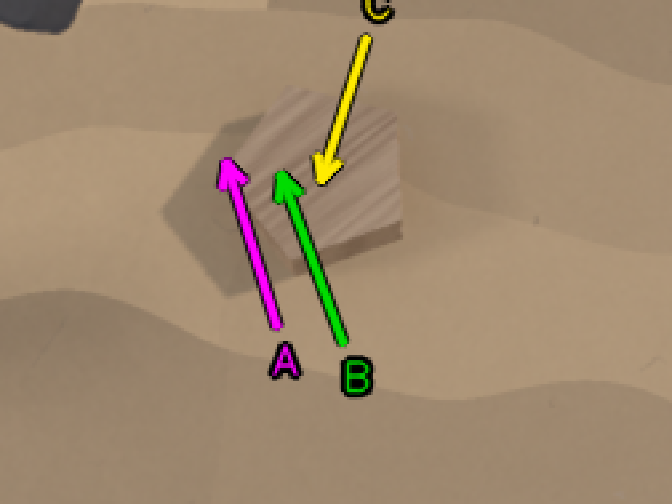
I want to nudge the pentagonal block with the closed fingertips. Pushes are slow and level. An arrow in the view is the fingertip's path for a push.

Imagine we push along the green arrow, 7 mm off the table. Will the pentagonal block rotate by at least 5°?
Yes
